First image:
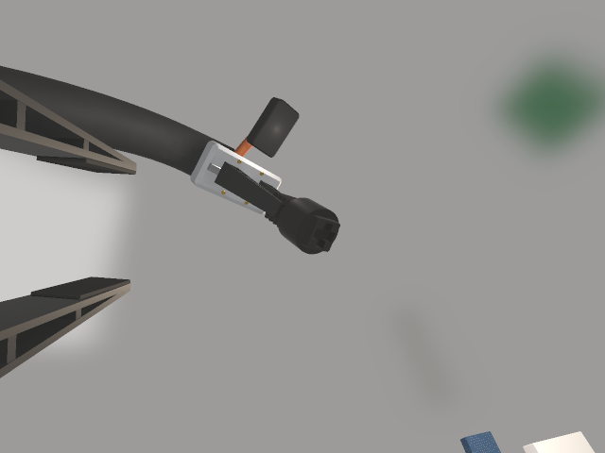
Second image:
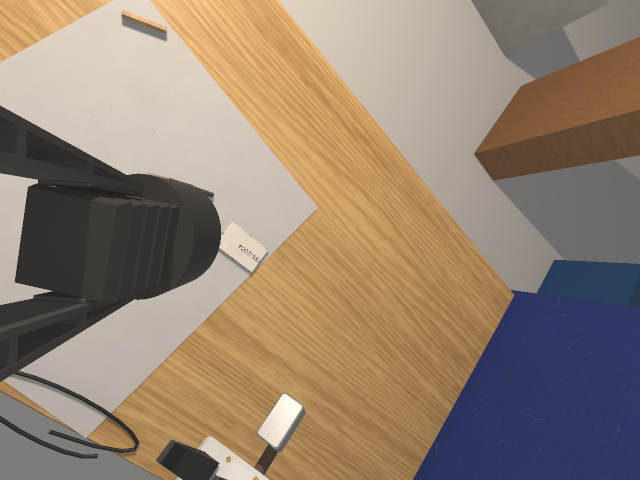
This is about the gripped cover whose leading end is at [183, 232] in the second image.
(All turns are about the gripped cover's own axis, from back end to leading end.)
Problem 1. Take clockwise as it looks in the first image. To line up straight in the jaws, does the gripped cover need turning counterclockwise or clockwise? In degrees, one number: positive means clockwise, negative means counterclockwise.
8.2
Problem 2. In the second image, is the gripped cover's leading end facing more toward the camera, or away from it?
Away
